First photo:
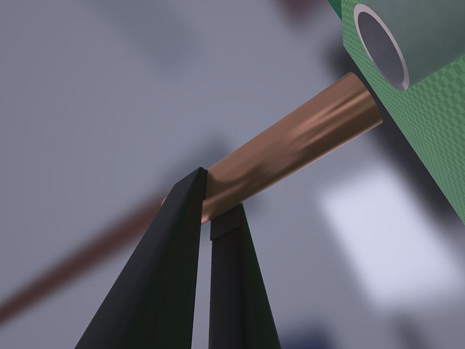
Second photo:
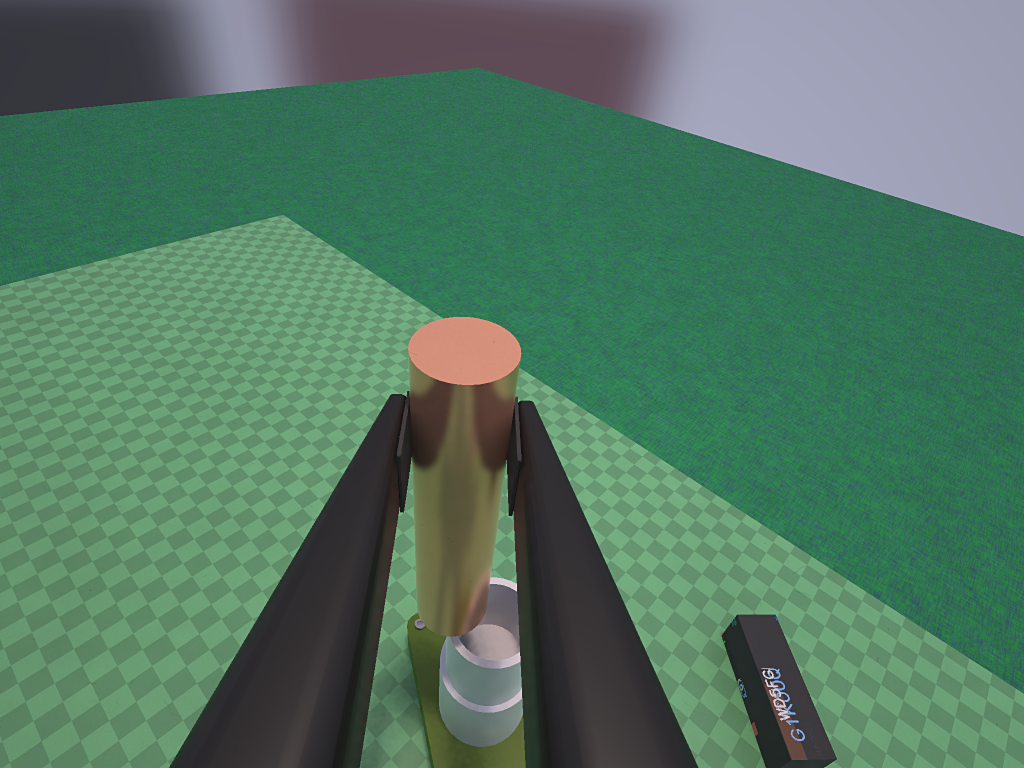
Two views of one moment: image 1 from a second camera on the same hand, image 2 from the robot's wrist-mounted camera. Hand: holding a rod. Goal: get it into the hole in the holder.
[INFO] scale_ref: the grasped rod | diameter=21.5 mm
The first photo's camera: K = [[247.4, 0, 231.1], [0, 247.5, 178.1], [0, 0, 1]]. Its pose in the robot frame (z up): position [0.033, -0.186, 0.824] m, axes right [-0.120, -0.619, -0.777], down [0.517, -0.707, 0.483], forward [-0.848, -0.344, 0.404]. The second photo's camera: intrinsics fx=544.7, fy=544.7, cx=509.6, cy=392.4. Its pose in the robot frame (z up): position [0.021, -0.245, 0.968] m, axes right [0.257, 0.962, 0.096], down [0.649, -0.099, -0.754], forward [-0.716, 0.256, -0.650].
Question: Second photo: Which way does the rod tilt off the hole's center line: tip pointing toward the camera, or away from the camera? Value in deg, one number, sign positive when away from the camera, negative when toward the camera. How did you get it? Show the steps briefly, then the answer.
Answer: Tip at [452, 601]
50 mm back along its center line: [457, 501]
If it were straight, that would be at [457, 500]
The difference has a component of 1.3 px toward the camera
At about 3.25 px/mm, that's 1.3 / 3.25 = 0.4 mm
Its tail end leans asin(0.4 / 50) = 0° that way
Answer: 0

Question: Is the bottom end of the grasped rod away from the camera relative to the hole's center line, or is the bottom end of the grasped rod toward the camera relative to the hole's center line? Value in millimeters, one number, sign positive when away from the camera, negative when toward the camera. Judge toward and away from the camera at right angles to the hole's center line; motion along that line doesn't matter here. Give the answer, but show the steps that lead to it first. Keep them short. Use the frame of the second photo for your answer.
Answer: The second photo: tip at [452, 601], hole at [494, 620]
The first photo: tip at [365, 97], hole at [379, 49]
Let g be the gap along the axis, d the offset away from the second photo's camera, and s the offset to the right in the second photo
s ≈ -13.8 mm
In the second photo it looks 3.1 mm out along the axis: 0.45 g + 0.89 d + 0.07 s = 3.1
In the first photo it looks 10.3 mm out along the axis: 0.97 g + 0.2 d - 0.14 s = 10.3
Solving: g = 8.6 mm, d = 0.2 mm
Answer: 0.2

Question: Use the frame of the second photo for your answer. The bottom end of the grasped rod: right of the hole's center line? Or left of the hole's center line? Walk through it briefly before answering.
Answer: Tip at [452, 601], hole at [494, 620]
Gap along the axis ≈ 8.6 mm
Pushed straight in, it lands at [451, 615]
Its miss has a component of 43.2 px left
Scale that way ≈ 3.14 px/mm
Offset = 43.2 / 3.14 = 13.8 mm
Answer: Left
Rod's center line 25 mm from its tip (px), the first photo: [303, 136]
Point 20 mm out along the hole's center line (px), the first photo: [320, 90]
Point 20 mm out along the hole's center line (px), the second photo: [499, 587]
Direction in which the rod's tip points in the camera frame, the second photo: [-0.10, 0.75, 0.66]
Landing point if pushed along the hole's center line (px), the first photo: [390, 82]

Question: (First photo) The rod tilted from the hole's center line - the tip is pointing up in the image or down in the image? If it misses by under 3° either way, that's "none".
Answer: none

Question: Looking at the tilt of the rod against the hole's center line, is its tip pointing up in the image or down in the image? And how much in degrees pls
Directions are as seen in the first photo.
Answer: 0°

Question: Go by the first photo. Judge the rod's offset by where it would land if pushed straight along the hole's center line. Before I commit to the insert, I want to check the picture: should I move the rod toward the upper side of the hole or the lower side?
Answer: Move it toward the upper side in the picture.

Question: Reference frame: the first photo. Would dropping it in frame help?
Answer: No

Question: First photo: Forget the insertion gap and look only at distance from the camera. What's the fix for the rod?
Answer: Move it toward the camera.

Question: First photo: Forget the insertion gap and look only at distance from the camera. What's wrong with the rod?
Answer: Too far from the camera.
